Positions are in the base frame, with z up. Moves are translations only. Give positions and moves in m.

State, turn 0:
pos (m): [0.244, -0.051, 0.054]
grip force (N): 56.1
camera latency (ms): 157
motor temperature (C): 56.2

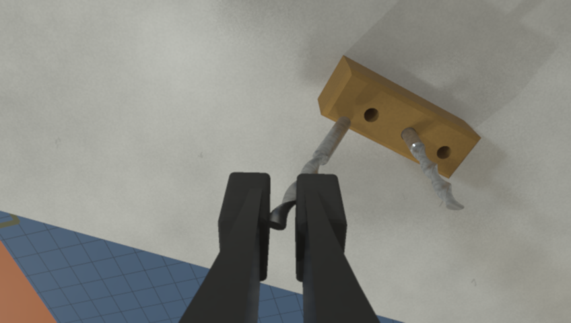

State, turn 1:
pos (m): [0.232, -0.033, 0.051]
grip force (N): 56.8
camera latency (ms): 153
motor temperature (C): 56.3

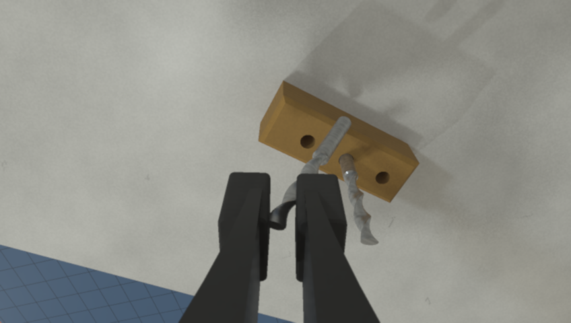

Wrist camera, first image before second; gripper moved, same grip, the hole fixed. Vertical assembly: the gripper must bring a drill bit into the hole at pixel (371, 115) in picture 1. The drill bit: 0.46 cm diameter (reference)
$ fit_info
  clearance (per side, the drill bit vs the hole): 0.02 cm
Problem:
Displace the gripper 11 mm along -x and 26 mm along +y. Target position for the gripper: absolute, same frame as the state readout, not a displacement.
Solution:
[0.221, -0.007, 0.051]
